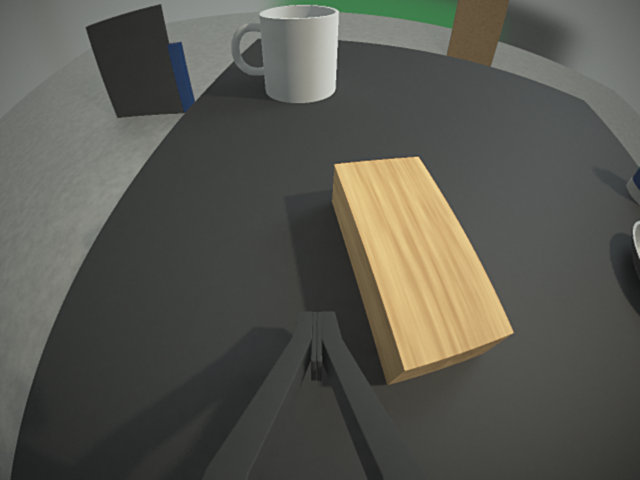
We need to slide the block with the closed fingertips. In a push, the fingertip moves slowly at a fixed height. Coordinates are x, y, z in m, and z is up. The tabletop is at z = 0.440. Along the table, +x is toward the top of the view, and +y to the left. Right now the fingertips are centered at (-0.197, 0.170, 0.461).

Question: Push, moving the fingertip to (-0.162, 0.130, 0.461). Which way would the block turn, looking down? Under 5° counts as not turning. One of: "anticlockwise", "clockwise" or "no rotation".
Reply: no rotation
